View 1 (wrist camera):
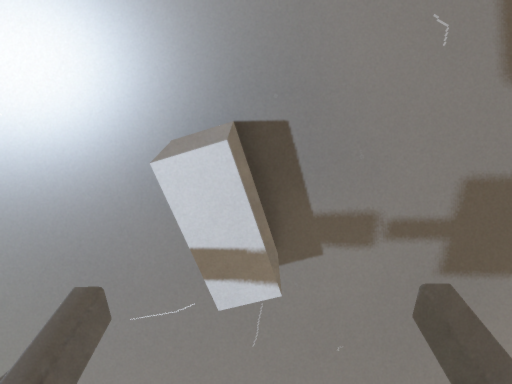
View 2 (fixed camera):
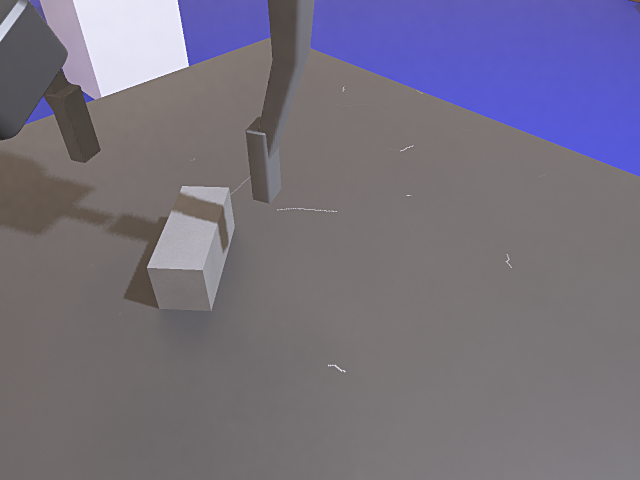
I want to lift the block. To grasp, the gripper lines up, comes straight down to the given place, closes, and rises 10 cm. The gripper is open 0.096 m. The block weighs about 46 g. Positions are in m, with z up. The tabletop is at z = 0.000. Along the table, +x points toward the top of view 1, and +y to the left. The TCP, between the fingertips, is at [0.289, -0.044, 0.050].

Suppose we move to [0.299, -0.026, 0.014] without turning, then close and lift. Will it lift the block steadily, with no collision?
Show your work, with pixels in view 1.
Open fingertips: [98, 219] and [334, 216]
Their height above the table: 0.014 m
Way in: clear.
The fingers overlap it by 0.015 m from their tips.
Width at the pads: 0.029 m
Once gripped, the pads press on it about 10° from head-on.
Weight: about 46 g
Center of mass: [225, 216], 0.001 m horizontally from the middle of where it's gripped
The pads can hold that.
Answer: Yes.
